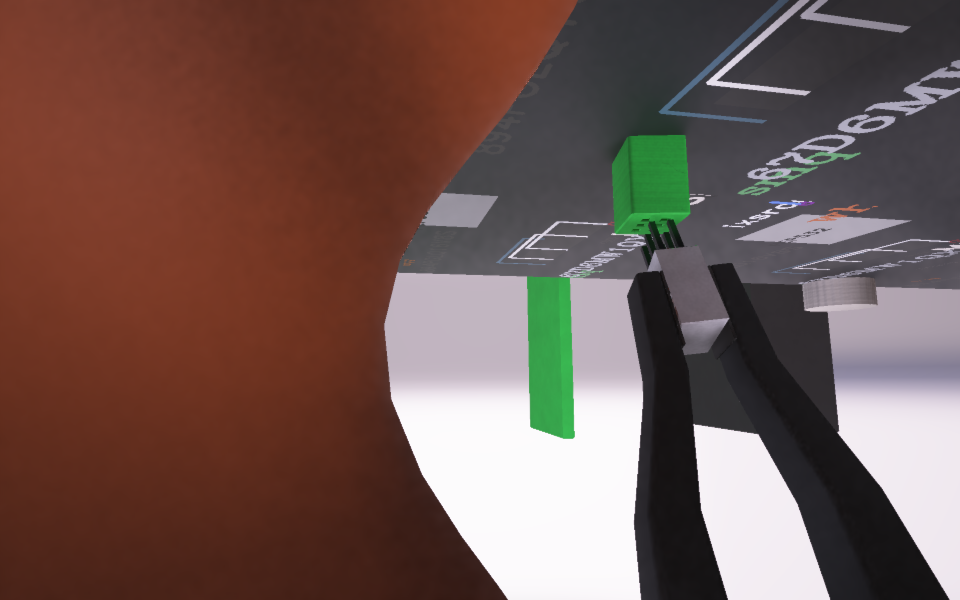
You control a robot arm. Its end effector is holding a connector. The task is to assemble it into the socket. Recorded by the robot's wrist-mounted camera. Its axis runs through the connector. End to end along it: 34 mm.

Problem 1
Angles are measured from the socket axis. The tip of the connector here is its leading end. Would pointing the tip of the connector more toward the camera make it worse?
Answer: No
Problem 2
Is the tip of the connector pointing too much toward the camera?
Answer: No
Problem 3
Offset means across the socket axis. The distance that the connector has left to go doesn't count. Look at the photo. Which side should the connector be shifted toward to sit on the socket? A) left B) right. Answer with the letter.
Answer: A
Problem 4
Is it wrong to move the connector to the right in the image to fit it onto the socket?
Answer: Yes
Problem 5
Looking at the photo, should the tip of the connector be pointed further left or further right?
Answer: It should be pointed further right.
